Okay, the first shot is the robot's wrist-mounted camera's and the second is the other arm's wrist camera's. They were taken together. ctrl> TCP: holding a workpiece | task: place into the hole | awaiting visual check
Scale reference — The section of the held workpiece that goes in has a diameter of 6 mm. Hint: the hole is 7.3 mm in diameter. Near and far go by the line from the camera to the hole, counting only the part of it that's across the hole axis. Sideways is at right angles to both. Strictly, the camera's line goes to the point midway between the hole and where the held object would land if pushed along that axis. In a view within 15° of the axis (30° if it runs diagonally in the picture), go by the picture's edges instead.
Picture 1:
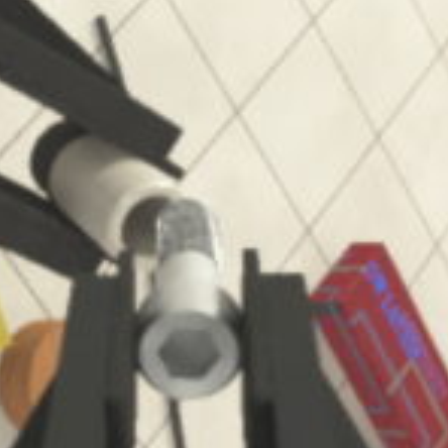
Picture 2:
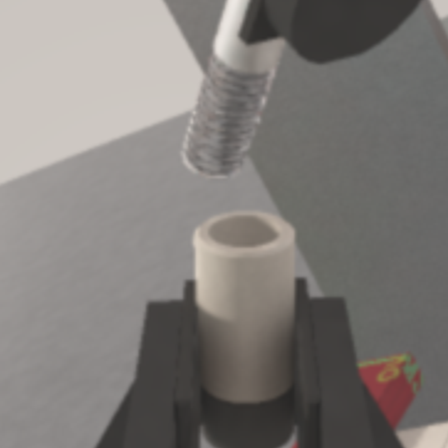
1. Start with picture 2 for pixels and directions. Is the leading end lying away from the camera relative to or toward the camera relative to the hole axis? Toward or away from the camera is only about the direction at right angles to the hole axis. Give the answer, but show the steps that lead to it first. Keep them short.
Picture 2: leading end at (211, 159), hole at (244, 231)
Picture 1: leading end at (188, 223), hole at (153, 228)
Let g be the gap along the axis, d the offset away from picture 2's camera, and s the offset to the right in picture 2
s ≈ -3.0 mm
In picture 2 it looks 6.8 mm out along the axis: 0.9 g + 0.45 d + 0.01 s = 6.8
In picture 1 it looks 2.3 mm out along the axis: 0.53 g + 0.84 d + 0.15 s = 2.3
Solving: g = 8.7 mm, d = -2.2 mm
Answer: Toward
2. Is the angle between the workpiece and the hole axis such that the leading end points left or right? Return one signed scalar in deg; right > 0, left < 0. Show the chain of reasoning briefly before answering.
Leading end at (211, 159)
10 mm back along its center line: (237, 80)
If it were straight, that would be at (208, 59)
The difference has a component of 28.1 px right
At about 11.1 px/mm, that's 28.1 / 11.1 = 2.5 mm
Its tail end leans asin(2.5 / 10) = 14° that way, so its leading end points left
Answer: -14
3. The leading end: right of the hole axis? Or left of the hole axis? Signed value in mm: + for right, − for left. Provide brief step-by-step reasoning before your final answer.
Leading end at (211, 159), hole at (244, 231)
Gap along the axis ≈ 8.8 mm
Pushed straight in, it lands at (214, 241)
Its miss has a component of 30.5 px left
Scale that way ≈ 10.23 px/mm
Offset = 30.5 / 10.23 = 3.0 mm
Answer: -3.0
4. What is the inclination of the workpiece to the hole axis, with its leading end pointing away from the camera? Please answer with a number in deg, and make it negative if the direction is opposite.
20
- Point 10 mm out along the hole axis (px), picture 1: (194, 262)
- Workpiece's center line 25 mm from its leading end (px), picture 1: (188, 338)
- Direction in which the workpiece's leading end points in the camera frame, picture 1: [0.04, -0.45, 0.89]
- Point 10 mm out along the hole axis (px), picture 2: (242, 137)
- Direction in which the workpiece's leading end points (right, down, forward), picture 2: [-0.22, 0.60, 0.77]
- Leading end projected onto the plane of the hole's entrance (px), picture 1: (151, 194)
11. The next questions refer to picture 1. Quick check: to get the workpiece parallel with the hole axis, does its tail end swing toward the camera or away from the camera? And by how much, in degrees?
Away, 18 deg
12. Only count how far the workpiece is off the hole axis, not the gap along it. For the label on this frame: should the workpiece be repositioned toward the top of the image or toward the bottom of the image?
Bottom
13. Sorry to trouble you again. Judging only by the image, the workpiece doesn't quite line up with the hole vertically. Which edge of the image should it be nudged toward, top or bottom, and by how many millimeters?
Bottom, 2.6 mm
